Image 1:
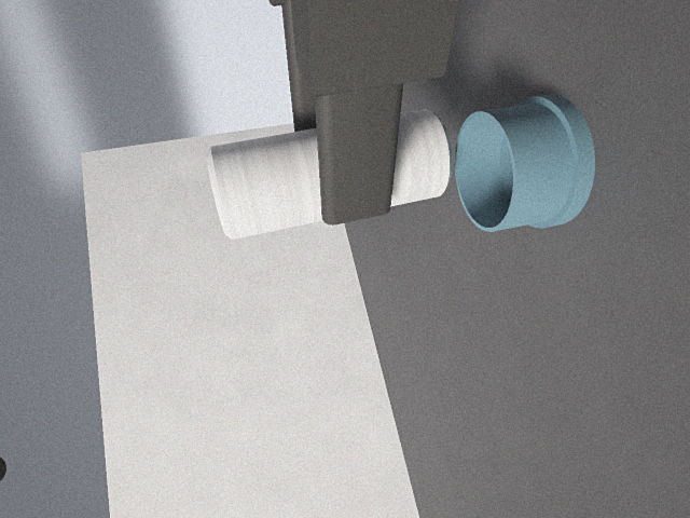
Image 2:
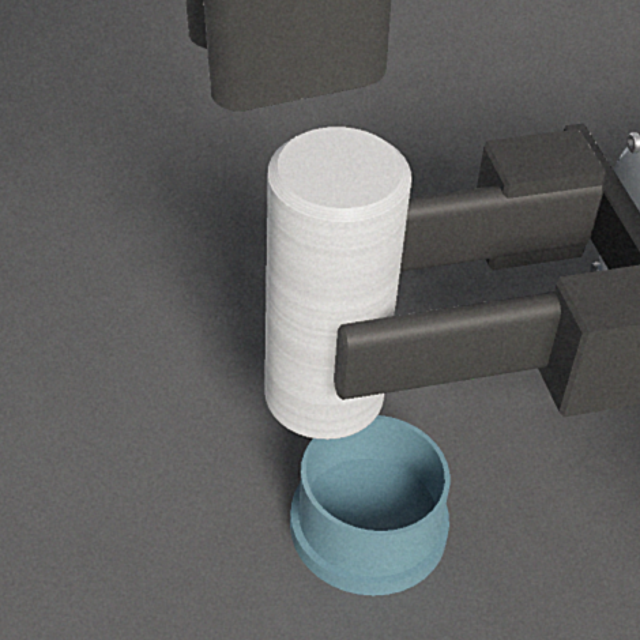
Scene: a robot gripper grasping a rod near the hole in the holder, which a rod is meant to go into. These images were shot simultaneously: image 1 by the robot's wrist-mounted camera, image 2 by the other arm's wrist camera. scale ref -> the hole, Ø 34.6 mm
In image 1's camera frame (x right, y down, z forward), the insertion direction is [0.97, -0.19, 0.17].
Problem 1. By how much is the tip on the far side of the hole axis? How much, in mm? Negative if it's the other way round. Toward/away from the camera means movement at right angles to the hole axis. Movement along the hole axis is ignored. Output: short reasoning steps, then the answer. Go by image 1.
Image 1: tip at (435, 153), hole at (481, 173)
Image 2: tip at (323, 395), hole at (375, 472)
Let g be the gap along the axis, d the offset away from image 1's camera, and s the offset downward in image 1
s ≈ -9.0 mm
In image 1 it looks 14.7 mm out along the axis: 0.88 g + 0.47 d + 0.02 s = 14.7
In image 2 it looks -15.8 mm across the axis (right is positive): -0.89 d - 0.46 s = -15.8
Solving: g = 4.9 mm, d = 22.4 mm
=> 22.4
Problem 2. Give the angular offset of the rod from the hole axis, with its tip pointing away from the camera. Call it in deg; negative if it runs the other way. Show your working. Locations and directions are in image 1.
If it were straight, the rod would be seen about 67° from end-on
It's seen about 66° from end-on
Its back end leans 67 - 66 = 1° nearer to the camera, so its tip points further from the camera
=> 1
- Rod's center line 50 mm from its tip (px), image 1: (297, 179)
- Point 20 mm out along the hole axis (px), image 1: (421, 183)
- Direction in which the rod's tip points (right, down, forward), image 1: [0.96, -0.22, 0.17]
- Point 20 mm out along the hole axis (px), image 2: (382, 421)
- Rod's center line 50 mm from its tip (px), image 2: (333, 257)
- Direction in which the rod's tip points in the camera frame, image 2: [-0.02, 0.70, 0.72]
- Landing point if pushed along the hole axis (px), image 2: (322, 407)
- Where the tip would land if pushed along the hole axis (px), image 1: (447, 151)
